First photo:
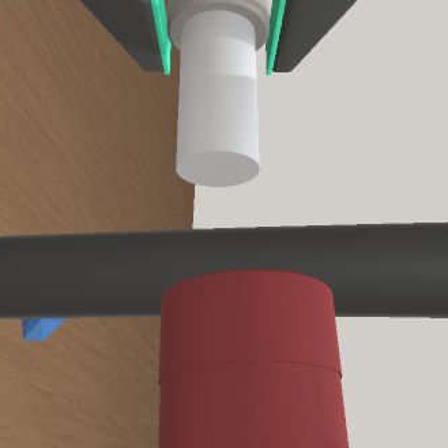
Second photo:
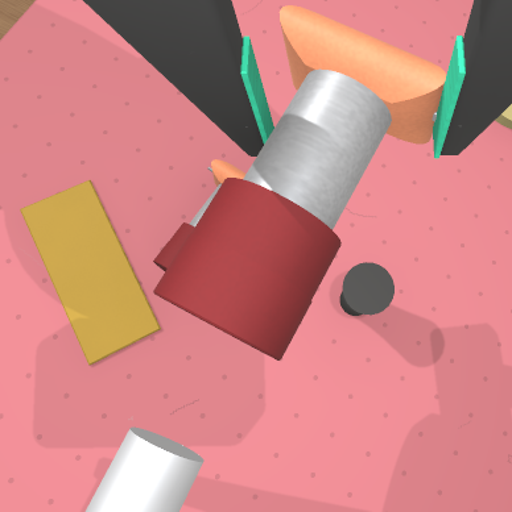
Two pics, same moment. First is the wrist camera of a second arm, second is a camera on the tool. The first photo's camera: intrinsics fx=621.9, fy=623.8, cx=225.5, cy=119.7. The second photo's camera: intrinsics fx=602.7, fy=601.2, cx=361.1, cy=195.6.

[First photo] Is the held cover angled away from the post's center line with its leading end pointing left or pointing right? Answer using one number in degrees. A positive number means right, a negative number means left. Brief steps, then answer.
Leading end at (246, 297)
10 mm back along its center line: (249, 378)
If it were straight, that would be at (248, 379)
The difference has a component of 1.8 px right
At about 8.07 px/mm, that's 1.8 / 8.07 = 0.2 mm
Its rear end leans asin(0.2 / 10) = 1° that way, so its leading end points left
So: -1
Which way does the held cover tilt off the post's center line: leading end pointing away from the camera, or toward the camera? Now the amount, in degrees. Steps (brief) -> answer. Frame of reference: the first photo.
If it were straight, the held cover would be seen about 76° from end-on
It's seen about 73° from end-on
Its rear end leans 76 - 73 = 3° toward the camera, so its leading end points away from the camera
So: away, 3 degrees
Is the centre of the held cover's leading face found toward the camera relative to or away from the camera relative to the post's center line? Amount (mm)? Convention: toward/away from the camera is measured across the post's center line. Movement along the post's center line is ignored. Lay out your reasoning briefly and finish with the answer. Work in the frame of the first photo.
The first photo: leading end at (246, 297), post at (217, 169)
The second photo: leading end at (216, 327), post at (167, 444)
Let g be the gap along the axis, d the offset away from the first photo's camera, and s the offset to the right in the first photo
s ≈ 3.8 mm
In the first photo it looks 16.8 mm out along the axis: 0.9 g + 0.43 d - 0.01 s = 16.8
In the second photo it looks -1.4 mm across the axis (right is positive): -0.98 d - 0.22 s = -1.4
Solving: g = 18.4 mm, d = 0.6 mm
So: away, 0.6 mm
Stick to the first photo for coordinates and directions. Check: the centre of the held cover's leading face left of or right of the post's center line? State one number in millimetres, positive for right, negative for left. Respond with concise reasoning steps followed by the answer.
Leading end at (246, 297), post at (217, 169)
Gap along the axis ≈ 18.4 mm
Pushed straight on, it lands at (243, 171)
Its miss has a component of 26.1 px right
Scale that way ≈ 6.81 px/mm
Offset = 26.1 / 6.81 = 3.8 mm
So: +3.8
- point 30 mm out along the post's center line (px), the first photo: (217, 392)
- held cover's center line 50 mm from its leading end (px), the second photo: (361, 78)
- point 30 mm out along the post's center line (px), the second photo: (257, 268)
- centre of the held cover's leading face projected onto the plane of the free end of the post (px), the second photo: (156, 443)
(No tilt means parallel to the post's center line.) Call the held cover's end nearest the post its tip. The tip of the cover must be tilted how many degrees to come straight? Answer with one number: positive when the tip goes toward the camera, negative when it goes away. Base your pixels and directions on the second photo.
+2°
